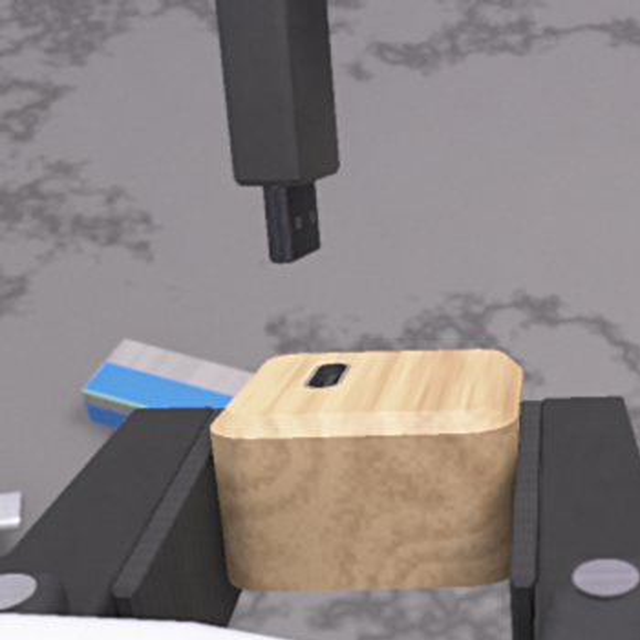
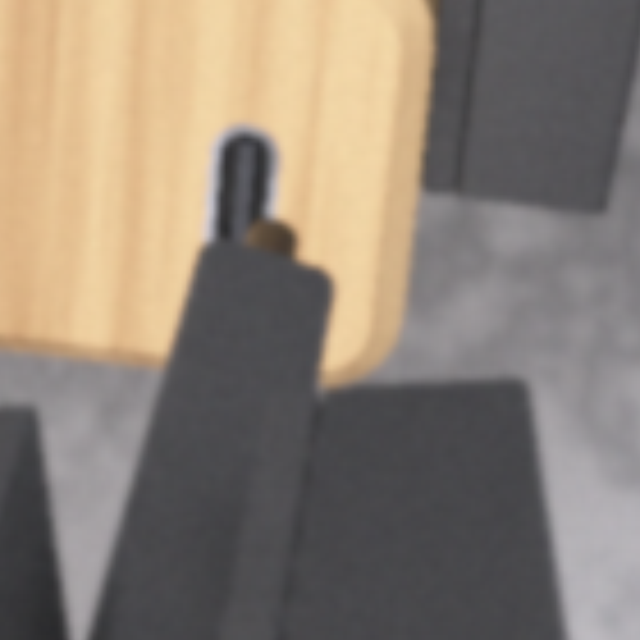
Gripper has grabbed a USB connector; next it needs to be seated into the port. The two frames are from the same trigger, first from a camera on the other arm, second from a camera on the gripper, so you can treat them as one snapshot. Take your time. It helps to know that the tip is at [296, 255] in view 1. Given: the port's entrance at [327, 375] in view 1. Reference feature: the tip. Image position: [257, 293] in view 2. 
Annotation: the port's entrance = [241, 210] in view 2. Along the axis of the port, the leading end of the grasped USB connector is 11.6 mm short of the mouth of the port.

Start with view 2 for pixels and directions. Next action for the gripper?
Roll the USB connector 10.1° anticlockwise, as seen from its tail end. Shift the USB connector 1.7 mm to the left and 0.8 mm further from the camera. Then slide it straight in.
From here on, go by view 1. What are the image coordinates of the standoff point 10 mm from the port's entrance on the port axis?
[318, 271]
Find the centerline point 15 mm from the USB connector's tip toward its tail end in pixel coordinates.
[280, 87]
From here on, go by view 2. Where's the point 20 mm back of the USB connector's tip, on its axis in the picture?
[212, 479]
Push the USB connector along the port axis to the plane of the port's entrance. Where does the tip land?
[278, 203]
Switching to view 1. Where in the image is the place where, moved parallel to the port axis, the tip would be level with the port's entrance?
[307, 377]
